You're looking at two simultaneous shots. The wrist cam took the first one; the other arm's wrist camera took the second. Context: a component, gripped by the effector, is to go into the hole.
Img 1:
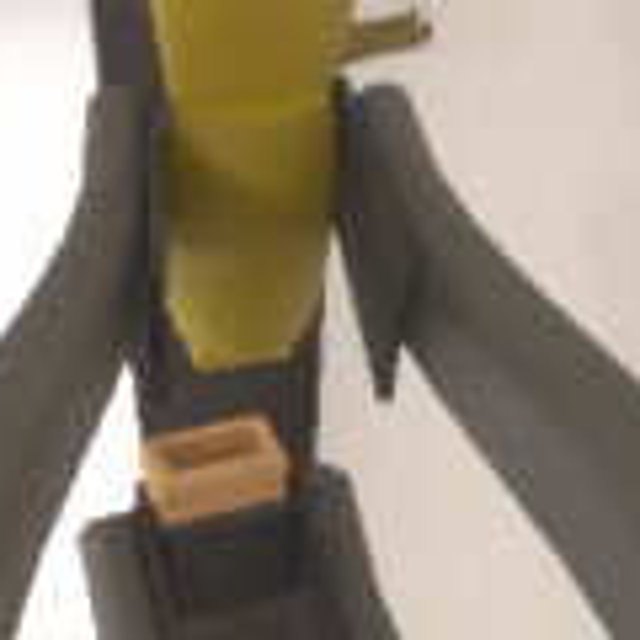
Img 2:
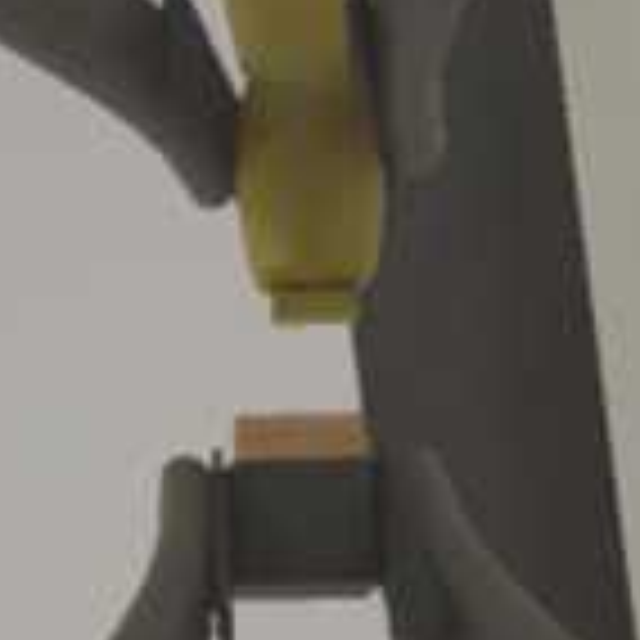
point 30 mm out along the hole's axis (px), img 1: (209,255)
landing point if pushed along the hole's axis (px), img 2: (320,421)
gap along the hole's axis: 15.4 mm

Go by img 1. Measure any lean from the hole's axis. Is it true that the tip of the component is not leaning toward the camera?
Yes

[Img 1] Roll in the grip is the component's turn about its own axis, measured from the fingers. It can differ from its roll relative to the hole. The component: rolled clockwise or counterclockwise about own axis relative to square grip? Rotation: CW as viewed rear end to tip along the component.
counterclockwise
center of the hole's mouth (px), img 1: (212,448)
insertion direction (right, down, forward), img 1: [0.05, 0.88, 0.46]
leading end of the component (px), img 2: (314,320)
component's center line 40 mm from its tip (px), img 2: (303,58)
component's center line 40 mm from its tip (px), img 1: (253,78)
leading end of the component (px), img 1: (238,353)

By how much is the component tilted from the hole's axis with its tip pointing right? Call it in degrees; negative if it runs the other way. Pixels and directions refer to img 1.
-2

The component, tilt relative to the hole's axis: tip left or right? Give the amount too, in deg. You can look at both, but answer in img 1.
left, 2°
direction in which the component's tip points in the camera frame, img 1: [0.02, 0.82, 0.57]

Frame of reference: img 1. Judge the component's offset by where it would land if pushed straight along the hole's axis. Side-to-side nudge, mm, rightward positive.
-3.5 mm

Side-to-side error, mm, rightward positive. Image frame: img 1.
3.5 mm
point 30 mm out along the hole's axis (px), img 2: (286,233)

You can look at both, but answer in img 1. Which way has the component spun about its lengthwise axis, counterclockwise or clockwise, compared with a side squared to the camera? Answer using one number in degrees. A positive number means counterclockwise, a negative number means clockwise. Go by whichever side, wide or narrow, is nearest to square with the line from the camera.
21
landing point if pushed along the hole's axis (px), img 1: (239,448)
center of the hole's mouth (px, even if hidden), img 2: (295,424)
